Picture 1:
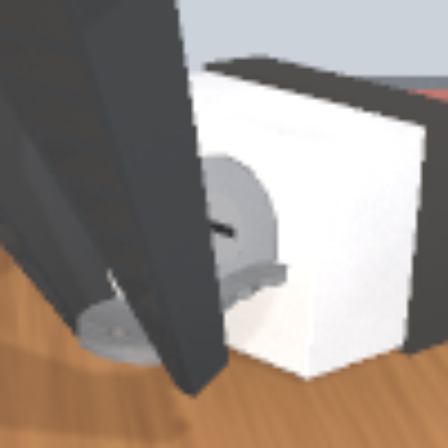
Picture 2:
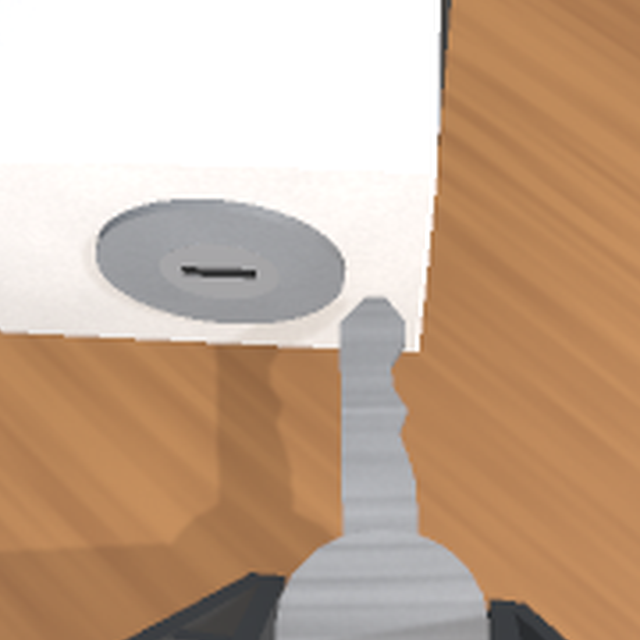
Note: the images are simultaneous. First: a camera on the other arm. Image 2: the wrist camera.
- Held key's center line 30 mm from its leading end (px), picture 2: (380, 549)
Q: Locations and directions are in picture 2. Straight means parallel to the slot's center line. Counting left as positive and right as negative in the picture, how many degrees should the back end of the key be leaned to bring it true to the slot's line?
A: 4.7°
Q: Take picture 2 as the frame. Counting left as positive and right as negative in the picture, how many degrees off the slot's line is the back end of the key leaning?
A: -4.7°
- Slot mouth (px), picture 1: (218, 228)
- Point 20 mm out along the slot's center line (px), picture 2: (200, 431)
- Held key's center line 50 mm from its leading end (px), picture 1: (105, 346)
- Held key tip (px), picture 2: (374, 300)
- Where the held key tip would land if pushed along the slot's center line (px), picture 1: (286, 267)
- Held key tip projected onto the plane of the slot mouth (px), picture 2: (375, 291)
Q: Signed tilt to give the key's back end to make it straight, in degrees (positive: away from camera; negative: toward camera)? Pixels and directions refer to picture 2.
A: -3.1°
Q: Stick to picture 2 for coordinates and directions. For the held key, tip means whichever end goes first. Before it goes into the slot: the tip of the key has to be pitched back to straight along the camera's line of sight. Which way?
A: Away from the lens
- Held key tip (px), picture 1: (282, 269)
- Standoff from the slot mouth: 1.2 mm
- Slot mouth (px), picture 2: (219, 272)
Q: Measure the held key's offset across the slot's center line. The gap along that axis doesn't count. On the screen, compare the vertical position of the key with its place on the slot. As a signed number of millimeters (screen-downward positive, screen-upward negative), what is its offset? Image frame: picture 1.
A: +11.0 mm
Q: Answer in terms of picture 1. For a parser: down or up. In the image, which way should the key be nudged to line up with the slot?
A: up
